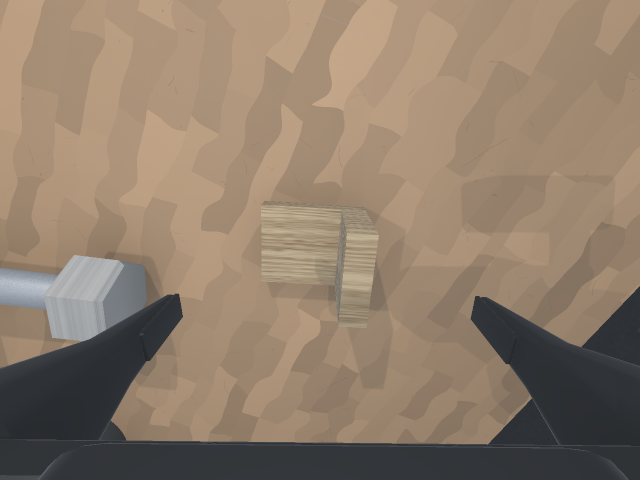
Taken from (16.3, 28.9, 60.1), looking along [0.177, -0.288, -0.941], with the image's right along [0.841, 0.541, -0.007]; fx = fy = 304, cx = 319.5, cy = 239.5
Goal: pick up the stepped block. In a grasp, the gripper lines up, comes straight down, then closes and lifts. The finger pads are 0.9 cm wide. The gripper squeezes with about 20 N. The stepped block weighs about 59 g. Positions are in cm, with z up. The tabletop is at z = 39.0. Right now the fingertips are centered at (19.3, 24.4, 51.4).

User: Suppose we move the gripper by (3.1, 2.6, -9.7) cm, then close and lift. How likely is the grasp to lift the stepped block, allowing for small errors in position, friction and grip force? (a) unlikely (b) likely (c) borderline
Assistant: c

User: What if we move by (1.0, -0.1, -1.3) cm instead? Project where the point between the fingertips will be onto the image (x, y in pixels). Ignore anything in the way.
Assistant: (346, 301)

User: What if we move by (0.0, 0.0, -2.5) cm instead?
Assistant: (325, 273)
